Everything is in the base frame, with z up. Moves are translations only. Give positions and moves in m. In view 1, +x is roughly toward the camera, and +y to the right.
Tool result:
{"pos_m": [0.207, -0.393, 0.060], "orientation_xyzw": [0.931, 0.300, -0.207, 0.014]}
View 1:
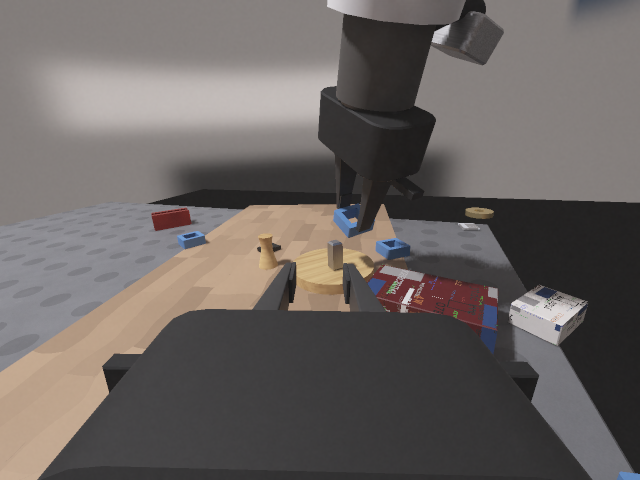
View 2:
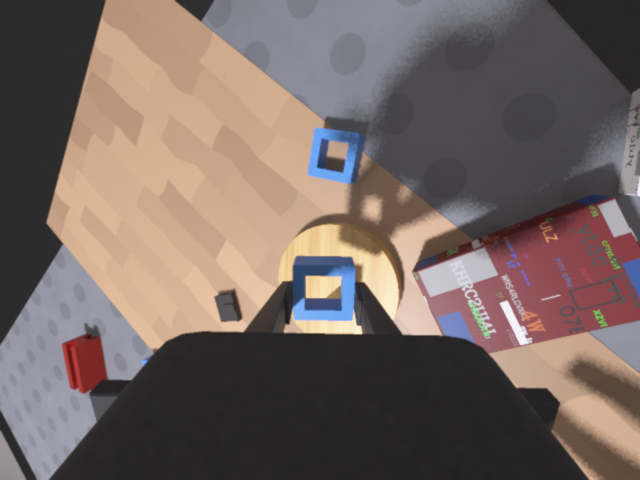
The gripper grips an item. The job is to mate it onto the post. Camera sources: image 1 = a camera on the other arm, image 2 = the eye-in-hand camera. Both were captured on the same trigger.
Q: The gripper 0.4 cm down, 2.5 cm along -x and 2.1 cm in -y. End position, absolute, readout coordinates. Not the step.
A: [0.182, -0.414, 0.056]
